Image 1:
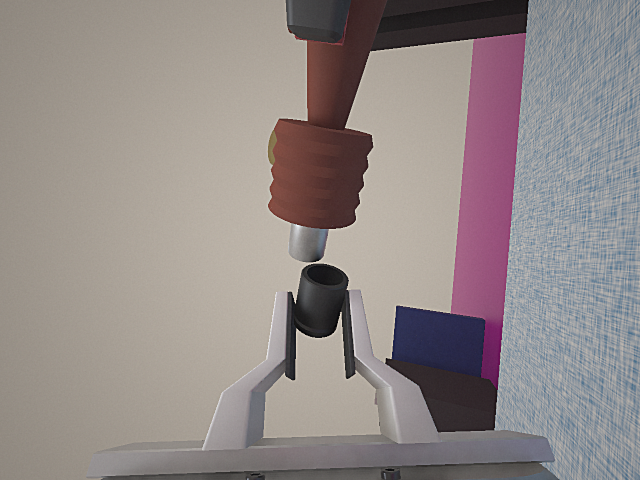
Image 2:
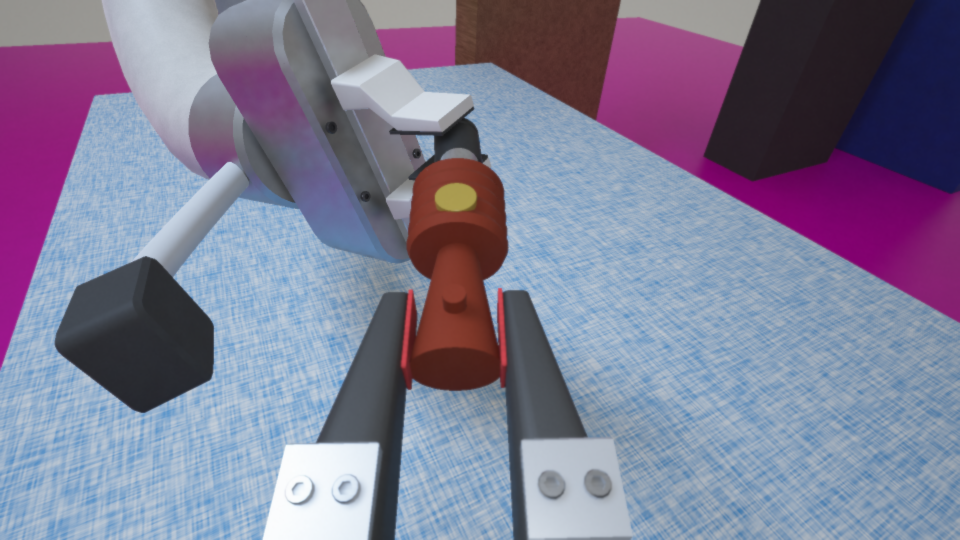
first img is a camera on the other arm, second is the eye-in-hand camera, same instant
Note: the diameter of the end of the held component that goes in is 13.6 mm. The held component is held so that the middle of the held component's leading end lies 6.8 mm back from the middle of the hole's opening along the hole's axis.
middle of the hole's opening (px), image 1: (325, 274)
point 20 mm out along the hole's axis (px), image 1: (336, 226)

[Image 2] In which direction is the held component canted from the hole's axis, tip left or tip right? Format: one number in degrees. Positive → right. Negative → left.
4
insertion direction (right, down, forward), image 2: [-0.08, -0.77, 0.64]
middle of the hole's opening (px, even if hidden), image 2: (459, 171)
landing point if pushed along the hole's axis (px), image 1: (303, 268)
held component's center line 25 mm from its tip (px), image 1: (316, 188)
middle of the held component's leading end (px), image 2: (459, 163)
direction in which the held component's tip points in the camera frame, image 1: [-0.16, 0.88, 0.44]

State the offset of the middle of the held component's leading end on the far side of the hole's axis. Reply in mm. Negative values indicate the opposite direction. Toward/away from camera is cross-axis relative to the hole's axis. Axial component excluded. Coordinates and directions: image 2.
-8.9

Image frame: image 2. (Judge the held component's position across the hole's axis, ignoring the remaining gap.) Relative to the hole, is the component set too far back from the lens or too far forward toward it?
Too far forward toward the lens, 8.9 mm.
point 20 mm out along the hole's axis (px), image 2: (462, 207)
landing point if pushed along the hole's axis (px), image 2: (458, 151)
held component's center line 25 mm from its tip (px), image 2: (458, 211)
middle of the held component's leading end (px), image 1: (305, 253)

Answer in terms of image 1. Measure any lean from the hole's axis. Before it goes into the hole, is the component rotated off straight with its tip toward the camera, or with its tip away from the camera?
It's rotated with its tip away from the camera.

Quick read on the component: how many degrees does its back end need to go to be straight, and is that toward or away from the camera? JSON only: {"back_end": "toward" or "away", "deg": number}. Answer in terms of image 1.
{"back_end": "away", "deg": 4}
